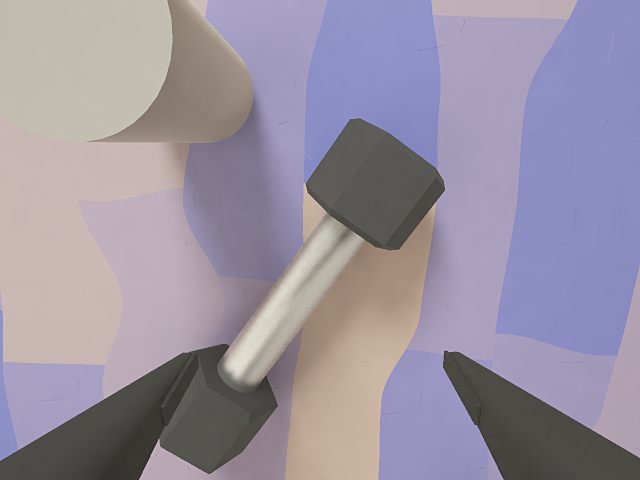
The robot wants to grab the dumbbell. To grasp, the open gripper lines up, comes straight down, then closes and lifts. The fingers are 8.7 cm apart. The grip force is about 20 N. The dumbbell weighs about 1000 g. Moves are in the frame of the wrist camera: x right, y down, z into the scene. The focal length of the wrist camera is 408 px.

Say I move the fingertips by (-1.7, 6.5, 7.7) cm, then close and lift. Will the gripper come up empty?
Yes

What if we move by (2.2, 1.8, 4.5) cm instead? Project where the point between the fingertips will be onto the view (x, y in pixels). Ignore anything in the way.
(366, 369)

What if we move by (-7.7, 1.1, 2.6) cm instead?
(136, 366)

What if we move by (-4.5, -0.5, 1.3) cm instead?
(204, 336)
